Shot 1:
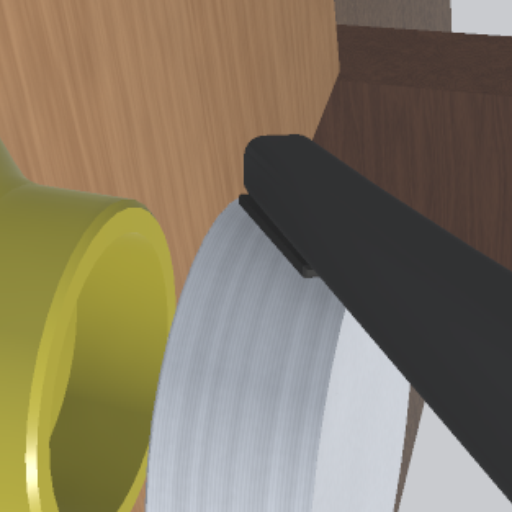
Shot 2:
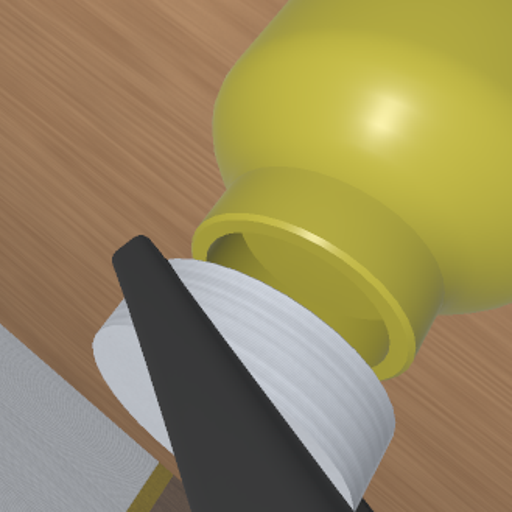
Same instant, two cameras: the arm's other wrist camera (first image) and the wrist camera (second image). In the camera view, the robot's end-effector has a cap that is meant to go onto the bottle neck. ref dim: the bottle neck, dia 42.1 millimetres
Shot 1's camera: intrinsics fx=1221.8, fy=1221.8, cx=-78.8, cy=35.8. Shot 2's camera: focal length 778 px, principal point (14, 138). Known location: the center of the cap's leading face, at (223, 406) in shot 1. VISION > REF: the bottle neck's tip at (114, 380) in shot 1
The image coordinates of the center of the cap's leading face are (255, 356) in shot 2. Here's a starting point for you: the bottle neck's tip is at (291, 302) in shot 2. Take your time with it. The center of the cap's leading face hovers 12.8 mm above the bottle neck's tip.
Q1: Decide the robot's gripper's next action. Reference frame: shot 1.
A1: It's lined up and straight, so slide it straight on.
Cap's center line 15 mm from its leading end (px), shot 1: (364, 439)
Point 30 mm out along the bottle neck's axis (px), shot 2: (205, 436)
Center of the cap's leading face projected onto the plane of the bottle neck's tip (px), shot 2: (290, 302)
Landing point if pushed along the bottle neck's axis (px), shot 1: (115, 380)
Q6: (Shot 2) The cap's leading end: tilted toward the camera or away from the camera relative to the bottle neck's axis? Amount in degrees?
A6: 0°
